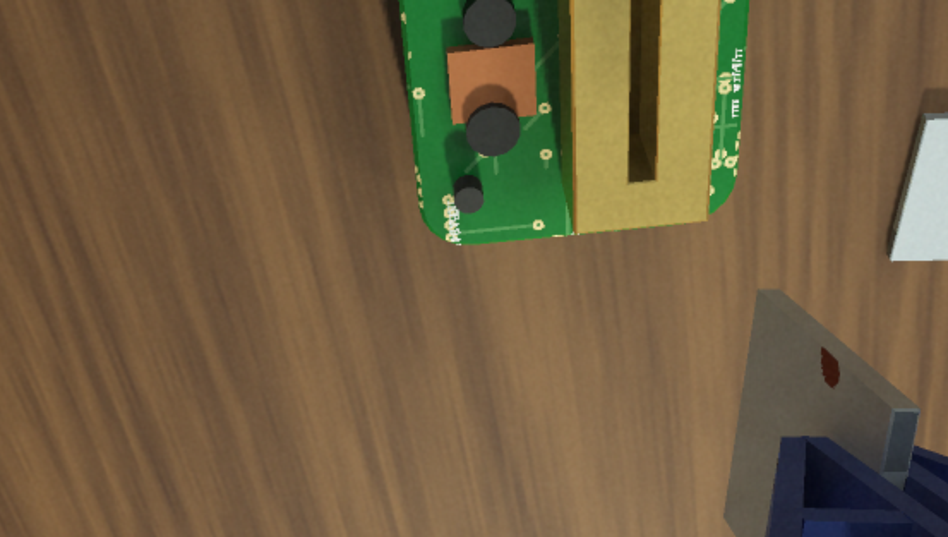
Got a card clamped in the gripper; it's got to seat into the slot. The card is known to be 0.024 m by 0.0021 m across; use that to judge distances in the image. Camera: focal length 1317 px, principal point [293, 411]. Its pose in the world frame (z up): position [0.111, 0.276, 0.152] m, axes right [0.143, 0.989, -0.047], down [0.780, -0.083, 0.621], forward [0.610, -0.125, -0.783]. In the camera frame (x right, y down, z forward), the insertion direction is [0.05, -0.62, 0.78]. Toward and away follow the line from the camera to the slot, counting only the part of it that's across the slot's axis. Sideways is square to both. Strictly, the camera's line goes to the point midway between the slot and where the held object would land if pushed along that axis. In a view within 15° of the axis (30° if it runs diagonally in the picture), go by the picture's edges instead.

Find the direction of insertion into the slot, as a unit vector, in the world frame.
[0.00, 0.00, -1.00]
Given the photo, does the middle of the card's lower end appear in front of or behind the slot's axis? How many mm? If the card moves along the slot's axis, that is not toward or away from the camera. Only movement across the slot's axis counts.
Behind, 14.6 mm
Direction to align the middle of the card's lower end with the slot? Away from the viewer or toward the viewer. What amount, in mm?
Toward, 14.6 mm
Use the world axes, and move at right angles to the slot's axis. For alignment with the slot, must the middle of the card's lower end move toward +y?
No
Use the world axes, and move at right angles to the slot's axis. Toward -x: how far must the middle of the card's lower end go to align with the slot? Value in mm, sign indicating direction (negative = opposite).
14.2
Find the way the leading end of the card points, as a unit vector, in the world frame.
[0.29, -0.07, -0.95]
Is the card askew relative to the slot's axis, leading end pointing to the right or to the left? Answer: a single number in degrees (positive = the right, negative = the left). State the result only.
-9
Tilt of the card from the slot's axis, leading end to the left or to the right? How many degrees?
Left, 9 degrees
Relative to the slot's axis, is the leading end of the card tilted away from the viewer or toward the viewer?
Away
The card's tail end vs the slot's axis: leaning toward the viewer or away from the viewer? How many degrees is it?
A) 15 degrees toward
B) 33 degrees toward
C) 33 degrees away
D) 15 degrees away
A
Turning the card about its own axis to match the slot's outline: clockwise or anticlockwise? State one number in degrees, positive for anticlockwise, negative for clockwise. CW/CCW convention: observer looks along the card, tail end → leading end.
9
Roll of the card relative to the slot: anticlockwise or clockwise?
Clockwise
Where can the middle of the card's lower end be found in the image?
[749, 406]
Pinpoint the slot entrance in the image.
[644, 87]
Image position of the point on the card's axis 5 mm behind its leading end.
[765, 425]
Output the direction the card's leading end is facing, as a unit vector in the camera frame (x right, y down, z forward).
[0.02, -0.36, 0.93]
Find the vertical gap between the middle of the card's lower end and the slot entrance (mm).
43.2 mm
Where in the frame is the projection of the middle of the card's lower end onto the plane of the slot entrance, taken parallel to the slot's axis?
[671, 190]
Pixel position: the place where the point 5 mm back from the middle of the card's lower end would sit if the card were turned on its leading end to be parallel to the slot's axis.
[761, 438]
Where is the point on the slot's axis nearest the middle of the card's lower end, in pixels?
[720, 288]
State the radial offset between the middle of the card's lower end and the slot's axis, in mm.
14.7 mm
